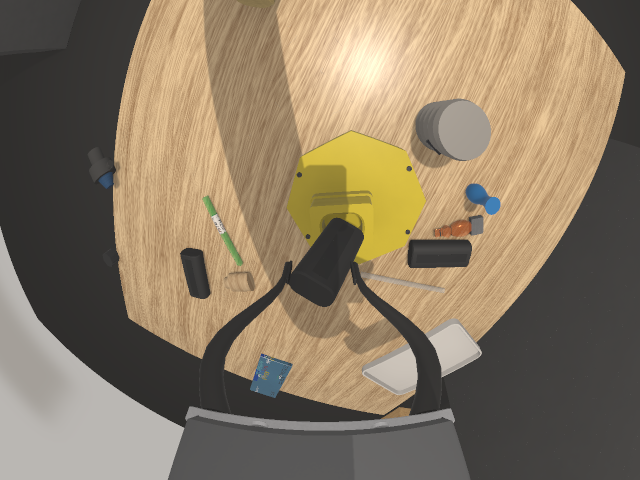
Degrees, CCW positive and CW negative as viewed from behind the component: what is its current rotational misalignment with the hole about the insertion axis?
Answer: -29°
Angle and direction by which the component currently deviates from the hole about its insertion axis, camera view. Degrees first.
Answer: 29° clockwise
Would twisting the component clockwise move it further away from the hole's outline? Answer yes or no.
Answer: Yes
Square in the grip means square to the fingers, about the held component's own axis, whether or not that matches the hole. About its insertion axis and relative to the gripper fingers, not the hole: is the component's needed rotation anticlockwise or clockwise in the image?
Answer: anticlockwise
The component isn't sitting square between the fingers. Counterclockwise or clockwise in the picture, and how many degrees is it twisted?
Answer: Clockwise, 21°
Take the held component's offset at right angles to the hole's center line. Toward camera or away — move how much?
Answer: 1.7 mm toward the camera.
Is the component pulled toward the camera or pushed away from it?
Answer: pushed
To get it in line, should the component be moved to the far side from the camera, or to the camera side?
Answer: To the camera side, 1.7 mm.
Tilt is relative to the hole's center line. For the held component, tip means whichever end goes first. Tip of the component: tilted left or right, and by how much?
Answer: Right by 16°
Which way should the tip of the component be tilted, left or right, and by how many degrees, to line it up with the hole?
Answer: Left, 16 degrees
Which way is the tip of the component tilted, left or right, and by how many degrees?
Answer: Right, 16 degrees
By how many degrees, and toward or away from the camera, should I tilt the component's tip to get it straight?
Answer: 7 degrees, away from the camera.
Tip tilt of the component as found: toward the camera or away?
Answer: As found, the tip is tilted 7° toward the camera.
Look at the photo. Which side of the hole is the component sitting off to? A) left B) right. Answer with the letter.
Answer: B
